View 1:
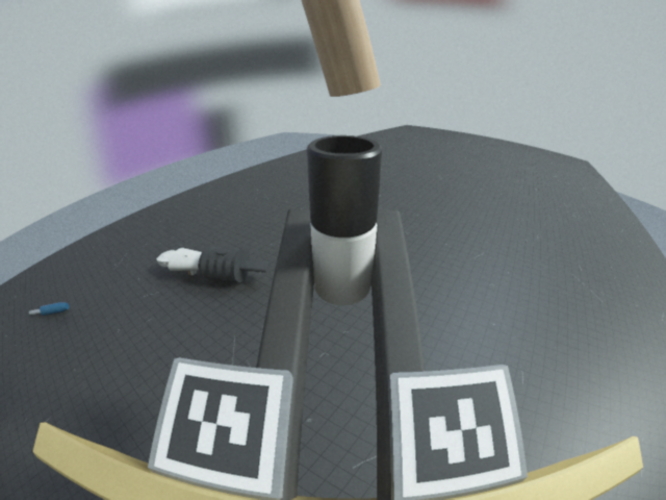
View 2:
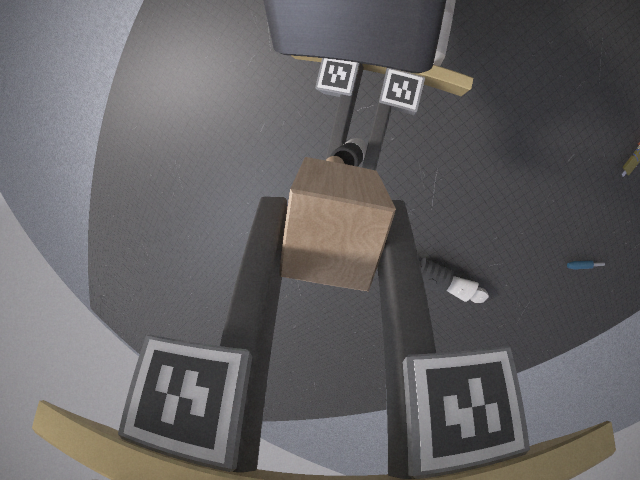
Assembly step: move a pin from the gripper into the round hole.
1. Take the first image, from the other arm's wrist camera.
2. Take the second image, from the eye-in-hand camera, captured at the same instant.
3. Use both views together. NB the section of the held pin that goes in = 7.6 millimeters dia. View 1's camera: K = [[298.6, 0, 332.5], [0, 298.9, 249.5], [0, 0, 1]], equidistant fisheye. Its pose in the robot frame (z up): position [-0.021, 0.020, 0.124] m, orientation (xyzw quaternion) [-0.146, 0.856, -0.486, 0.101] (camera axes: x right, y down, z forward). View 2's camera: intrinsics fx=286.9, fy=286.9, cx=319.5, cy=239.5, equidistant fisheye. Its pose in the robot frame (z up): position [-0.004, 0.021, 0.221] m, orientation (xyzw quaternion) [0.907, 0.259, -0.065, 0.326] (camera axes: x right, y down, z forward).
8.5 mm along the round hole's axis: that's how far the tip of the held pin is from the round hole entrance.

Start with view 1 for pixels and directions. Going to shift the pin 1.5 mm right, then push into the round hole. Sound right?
Not yet. That move goes the wrong way. Swing the pin's back end 14° right and 2° away from the camera, pivoting on its tip. Shift the pin 1.5 mm left. Then guide it straight in.
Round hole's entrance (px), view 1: (344, 144)
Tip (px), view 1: (354, 89)
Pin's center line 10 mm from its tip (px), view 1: (337, 24)
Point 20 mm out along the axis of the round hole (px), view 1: (344, 13)
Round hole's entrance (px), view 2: (343, 161)
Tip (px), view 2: (334, 165)
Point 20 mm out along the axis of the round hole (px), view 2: (330, 173)
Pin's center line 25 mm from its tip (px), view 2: (334, 186)
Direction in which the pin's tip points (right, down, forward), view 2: [0.05, -0.48, 0.88]
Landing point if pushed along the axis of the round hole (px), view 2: (339, 161)
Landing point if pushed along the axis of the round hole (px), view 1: (353, 144)
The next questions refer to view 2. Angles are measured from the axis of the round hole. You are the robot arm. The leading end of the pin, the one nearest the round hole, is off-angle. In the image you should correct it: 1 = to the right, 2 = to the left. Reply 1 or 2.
1
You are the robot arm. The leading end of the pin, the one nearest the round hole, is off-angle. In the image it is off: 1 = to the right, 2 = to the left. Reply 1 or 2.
2
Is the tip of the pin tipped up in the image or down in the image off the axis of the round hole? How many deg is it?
1° up
